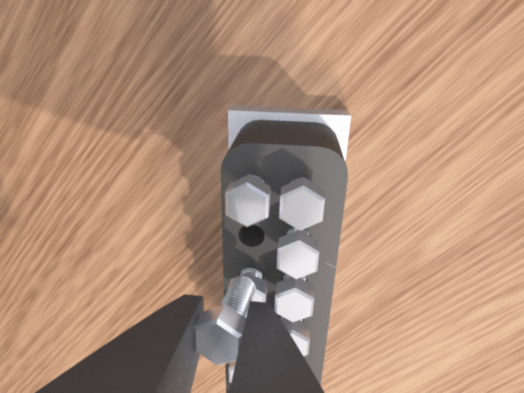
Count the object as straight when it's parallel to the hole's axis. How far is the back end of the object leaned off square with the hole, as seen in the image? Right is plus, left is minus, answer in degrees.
-7°
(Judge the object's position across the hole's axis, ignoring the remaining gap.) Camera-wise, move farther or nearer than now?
Nearer
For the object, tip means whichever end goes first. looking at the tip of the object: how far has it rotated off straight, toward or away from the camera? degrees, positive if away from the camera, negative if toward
+6°
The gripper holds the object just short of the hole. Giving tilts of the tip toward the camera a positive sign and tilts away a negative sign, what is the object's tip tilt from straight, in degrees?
-6°
